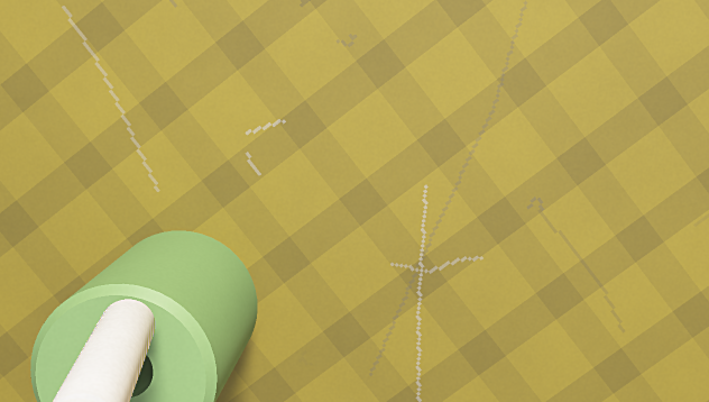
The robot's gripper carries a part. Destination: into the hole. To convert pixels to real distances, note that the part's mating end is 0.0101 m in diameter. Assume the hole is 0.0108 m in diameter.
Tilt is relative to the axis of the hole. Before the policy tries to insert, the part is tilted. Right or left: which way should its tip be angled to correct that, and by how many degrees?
Right, 11 degrees

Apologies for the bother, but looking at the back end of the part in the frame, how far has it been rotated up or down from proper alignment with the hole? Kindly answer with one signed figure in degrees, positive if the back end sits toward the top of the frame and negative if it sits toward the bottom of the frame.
+2°

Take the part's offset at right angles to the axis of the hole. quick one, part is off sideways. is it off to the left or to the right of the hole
to the right

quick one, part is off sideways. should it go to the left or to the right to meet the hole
to the left

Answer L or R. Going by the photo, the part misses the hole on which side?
R

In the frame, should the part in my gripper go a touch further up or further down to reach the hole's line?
down

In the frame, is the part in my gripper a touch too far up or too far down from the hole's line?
up

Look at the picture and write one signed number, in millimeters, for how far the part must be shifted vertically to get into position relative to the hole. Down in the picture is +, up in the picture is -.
+10.3 mm
